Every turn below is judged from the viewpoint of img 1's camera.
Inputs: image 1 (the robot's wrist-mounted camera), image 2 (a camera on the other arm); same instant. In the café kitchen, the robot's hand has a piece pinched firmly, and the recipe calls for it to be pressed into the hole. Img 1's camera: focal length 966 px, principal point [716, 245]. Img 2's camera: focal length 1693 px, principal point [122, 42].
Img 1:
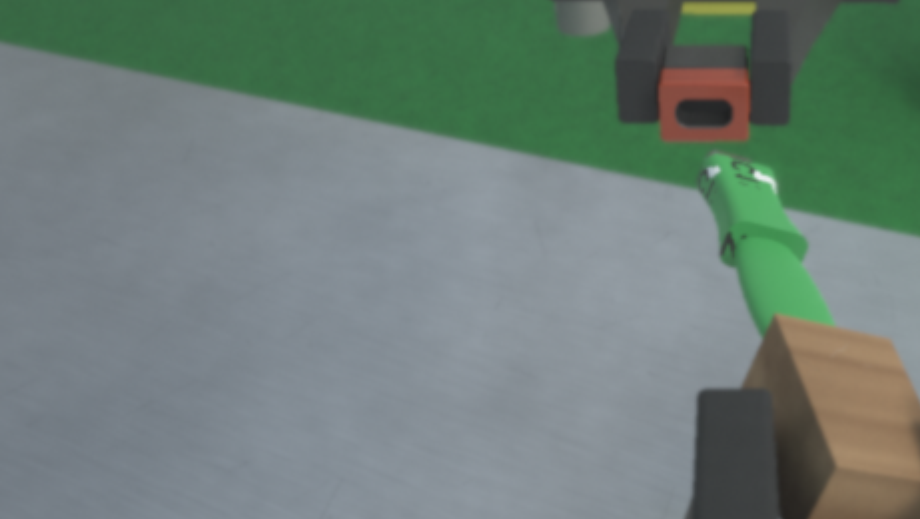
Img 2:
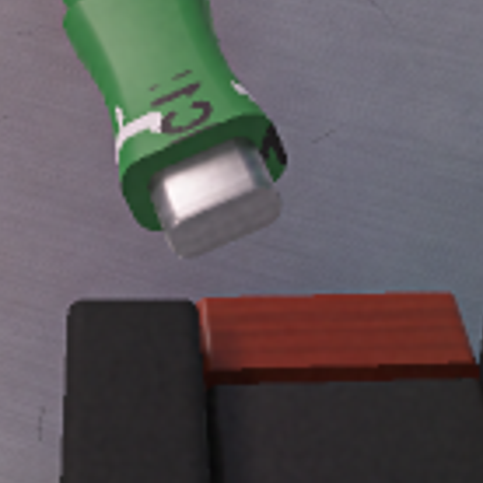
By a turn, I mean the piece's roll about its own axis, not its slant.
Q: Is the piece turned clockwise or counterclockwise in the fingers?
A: Clockwise
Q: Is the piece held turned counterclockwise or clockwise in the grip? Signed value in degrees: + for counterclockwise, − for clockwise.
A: -21
